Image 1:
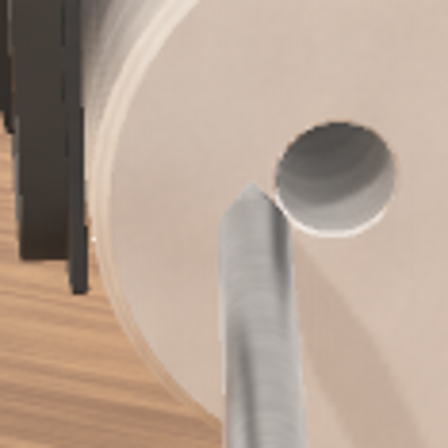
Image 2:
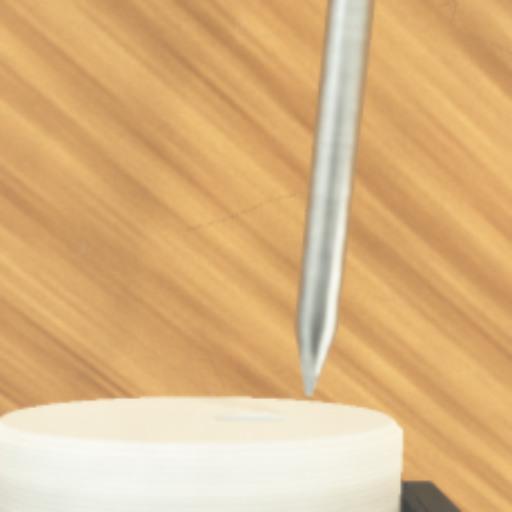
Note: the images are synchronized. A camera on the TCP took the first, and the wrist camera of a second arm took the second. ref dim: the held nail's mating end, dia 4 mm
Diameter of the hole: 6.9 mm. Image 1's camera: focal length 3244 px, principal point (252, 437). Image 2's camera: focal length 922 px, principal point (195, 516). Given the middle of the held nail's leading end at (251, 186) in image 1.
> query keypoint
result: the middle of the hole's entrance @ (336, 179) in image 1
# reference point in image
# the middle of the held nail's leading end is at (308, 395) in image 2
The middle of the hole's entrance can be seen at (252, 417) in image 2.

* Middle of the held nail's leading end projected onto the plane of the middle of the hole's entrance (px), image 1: (247, 170)
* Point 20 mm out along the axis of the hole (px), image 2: (255, 192)

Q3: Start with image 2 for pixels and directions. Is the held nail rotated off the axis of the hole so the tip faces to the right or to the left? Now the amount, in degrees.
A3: Left, 4.6 degrees

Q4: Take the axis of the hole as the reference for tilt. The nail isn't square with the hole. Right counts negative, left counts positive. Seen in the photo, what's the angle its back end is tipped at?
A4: -4.6°
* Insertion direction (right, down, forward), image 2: [0.00, 0.97, 0.22]
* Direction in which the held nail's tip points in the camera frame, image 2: [-0.08, 0.97, 0.22]
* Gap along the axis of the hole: 0.002 m
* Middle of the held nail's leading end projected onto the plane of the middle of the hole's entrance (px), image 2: (307, 418)
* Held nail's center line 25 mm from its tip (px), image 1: (263, 399)
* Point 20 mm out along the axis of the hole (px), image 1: (386, 342)
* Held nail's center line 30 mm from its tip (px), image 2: (346, 42)

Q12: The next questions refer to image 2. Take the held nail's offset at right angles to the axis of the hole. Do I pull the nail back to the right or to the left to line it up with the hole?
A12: left

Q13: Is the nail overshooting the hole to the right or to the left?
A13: right

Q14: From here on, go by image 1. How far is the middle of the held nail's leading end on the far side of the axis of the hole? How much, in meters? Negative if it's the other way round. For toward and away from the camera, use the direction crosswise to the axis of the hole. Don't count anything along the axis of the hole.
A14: -0.002

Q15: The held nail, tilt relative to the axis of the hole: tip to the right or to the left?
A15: Right

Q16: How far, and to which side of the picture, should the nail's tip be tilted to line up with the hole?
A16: 4.4° to the left
